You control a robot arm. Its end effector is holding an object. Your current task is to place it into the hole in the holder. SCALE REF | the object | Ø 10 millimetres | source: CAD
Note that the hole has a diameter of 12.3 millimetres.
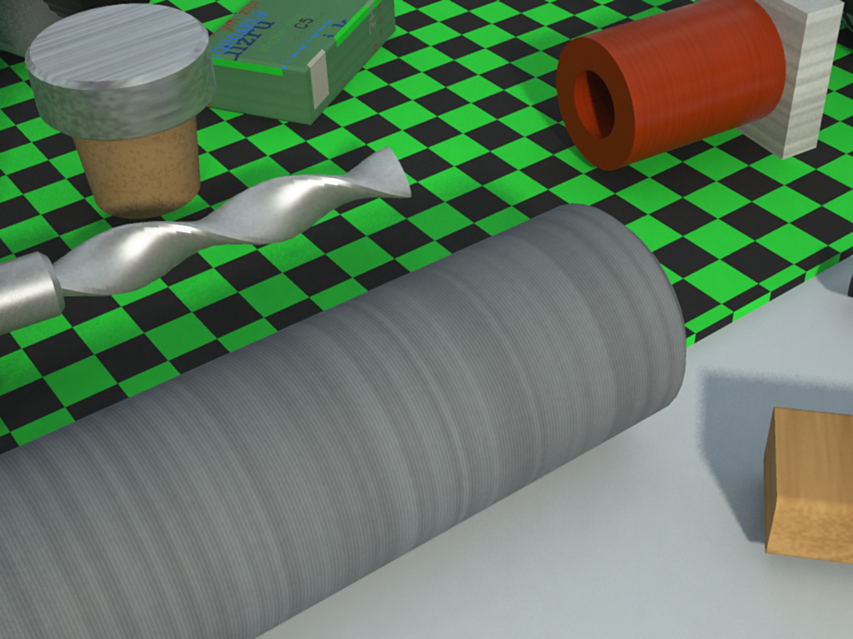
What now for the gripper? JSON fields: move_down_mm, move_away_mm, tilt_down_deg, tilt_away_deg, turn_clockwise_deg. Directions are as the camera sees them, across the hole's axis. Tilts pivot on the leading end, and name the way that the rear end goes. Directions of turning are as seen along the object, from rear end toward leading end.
{"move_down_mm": -0.7, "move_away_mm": 0.2, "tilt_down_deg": 0, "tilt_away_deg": 0, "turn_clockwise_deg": 0}
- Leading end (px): (398, 171)
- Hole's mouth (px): (593, 104)
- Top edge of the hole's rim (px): (583, 70)
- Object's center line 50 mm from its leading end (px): (102, 266)
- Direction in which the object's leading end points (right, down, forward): [0.87, -0.33, 0.36]
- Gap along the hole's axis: 39.2 mm
